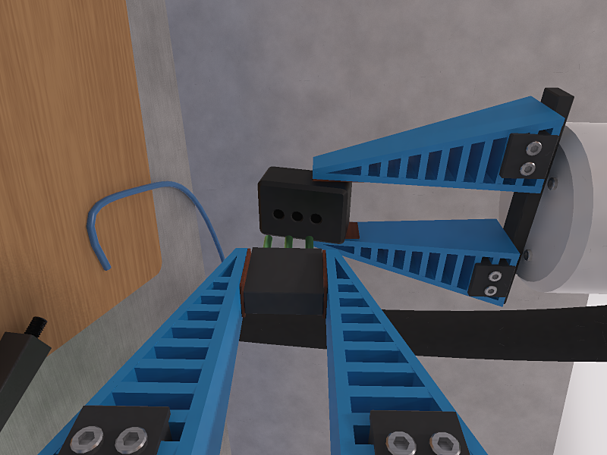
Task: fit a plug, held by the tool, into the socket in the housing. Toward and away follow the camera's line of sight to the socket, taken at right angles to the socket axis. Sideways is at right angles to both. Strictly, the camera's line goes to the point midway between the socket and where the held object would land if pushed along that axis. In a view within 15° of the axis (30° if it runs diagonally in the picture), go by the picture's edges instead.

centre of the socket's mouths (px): [296, 217]
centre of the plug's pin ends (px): [288, 238]
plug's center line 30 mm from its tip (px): [285, 286]
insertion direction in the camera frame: [0.21, -0.51, 0.83]
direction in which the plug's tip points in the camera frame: [0.01, -0.51, 0.86]
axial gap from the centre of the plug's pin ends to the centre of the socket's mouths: 14 mm
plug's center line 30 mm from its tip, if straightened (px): [267, 286]
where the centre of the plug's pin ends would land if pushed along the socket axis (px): [297, 220]
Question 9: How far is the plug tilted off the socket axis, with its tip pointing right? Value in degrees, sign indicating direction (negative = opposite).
-10
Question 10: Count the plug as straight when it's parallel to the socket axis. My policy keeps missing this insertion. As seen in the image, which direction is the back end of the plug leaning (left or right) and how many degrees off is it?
Right, 10 degrees
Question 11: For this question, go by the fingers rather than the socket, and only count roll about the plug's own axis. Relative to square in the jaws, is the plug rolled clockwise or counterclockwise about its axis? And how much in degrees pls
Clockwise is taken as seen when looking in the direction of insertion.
0 degrees
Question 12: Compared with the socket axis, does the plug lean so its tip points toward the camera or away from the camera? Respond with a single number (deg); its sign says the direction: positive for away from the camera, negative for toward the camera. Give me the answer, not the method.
+5
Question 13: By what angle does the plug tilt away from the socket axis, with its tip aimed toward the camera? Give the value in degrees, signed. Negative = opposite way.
-5
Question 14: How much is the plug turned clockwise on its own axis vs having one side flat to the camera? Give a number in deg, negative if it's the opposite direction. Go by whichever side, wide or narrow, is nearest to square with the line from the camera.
-4
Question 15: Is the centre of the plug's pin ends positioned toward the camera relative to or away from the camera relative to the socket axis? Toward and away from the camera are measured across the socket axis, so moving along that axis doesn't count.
away
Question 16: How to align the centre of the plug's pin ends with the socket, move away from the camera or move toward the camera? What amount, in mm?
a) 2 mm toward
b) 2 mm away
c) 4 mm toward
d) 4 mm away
a
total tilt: 12 degrees
